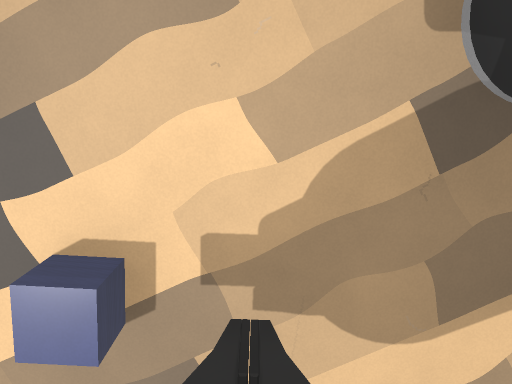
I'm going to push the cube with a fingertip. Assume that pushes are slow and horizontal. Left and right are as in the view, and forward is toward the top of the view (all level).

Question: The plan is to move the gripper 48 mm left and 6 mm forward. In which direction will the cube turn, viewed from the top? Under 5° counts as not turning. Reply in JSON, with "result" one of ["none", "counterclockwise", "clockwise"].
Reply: {"result": "none"}

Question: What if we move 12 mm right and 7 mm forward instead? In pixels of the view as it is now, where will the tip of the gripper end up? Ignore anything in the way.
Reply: [288, 308]

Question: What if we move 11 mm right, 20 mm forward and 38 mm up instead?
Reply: [300, 340]
